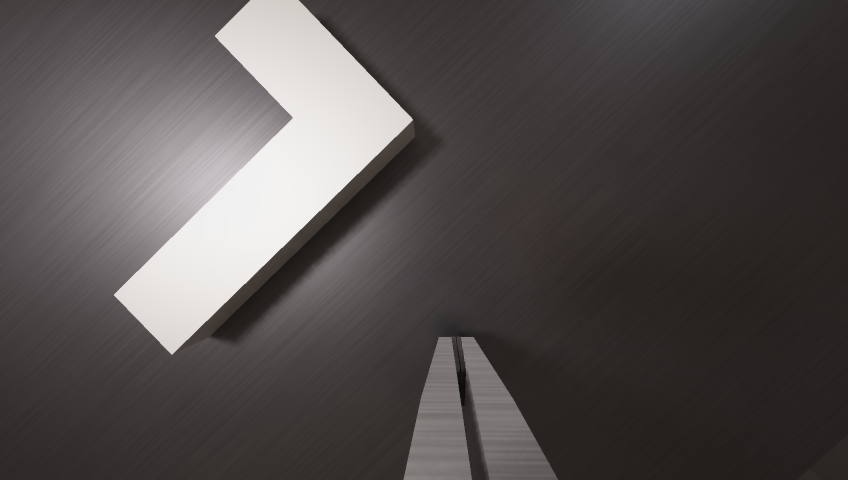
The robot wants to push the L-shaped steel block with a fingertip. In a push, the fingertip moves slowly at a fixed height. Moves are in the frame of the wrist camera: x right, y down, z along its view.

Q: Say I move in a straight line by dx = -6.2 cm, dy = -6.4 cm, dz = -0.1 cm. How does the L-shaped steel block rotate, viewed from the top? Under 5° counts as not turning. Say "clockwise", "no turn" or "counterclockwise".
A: no turn

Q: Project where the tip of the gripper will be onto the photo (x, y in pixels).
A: (286, 178)

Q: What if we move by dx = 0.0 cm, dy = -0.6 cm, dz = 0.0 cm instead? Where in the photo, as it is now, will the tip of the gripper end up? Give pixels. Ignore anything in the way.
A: (455, 335)

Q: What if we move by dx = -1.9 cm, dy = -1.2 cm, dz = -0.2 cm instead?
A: (403, 320)

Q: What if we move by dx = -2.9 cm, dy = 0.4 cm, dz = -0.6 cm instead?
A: (374, 371)
